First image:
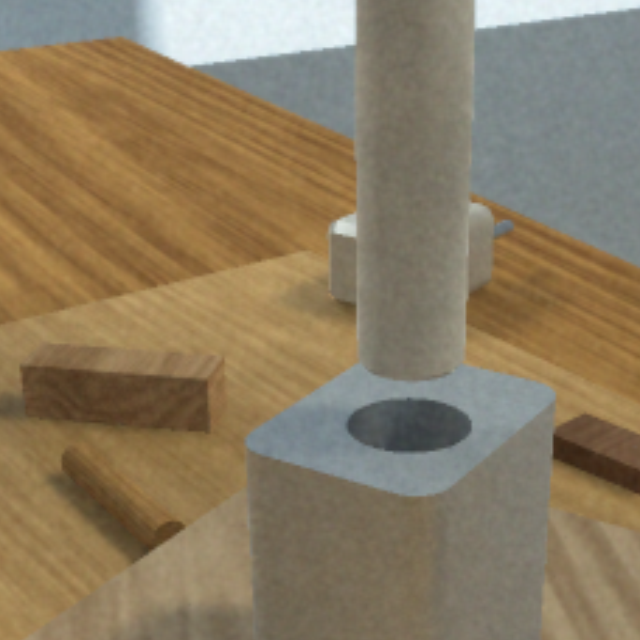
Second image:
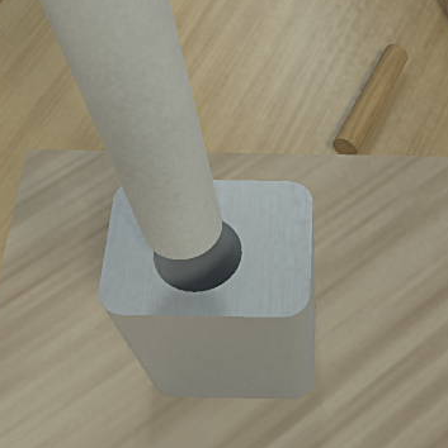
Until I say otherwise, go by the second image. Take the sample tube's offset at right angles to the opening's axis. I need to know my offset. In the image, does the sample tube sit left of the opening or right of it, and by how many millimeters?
Left of it, 1.1 mm

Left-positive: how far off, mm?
1.1 mm

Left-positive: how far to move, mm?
-1.1 mm
